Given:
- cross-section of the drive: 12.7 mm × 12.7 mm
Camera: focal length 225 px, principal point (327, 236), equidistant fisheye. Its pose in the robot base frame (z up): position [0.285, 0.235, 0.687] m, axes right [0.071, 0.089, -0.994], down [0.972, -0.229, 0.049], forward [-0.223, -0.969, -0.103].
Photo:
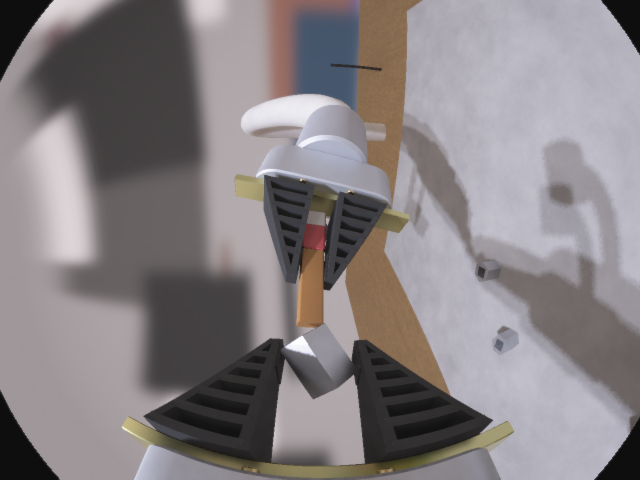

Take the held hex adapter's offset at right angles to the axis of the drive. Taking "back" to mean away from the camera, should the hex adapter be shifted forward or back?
back

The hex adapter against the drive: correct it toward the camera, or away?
away

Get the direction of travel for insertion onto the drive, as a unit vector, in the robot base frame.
[-0.92, -0.38, -0.10]

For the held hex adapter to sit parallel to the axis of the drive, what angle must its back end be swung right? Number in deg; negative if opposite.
-34

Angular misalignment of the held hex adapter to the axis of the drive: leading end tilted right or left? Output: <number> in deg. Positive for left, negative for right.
34

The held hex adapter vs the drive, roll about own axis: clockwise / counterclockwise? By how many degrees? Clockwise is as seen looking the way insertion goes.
10° counterclockwise

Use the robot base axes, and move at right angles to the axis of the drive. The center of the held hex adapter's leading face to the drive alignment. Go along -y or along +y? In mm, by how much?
Hard to tell from this view: somewhere between 11.0 mm -y and 0.0 mm. I'd look again from closer, or from another side.

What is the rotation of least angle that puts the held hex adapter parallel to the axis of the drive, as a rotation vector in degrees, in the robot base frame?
[12, -32, 6]

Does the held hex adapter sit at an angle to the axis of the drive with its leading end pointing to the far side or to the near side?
Near side

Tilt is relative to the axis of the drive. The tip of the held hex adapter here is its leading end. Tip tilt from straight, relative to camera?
6° toward the camera.
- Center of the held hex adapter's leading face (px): (302, 337)
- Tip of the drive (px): (309, 324)
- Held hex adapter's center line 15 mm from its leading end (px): (320, 363)
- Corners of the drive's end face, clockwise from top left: (298, 321), (323, 322), (319, 328), (296, 326)
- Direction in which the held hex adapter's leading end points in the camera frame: [-0.55, -0.75, 0.37]
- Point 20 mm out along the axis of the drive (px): (308, 362)
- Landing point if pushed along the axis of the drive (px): (303, 320)
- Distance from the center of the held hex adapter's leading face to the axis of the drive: 9.6 mm
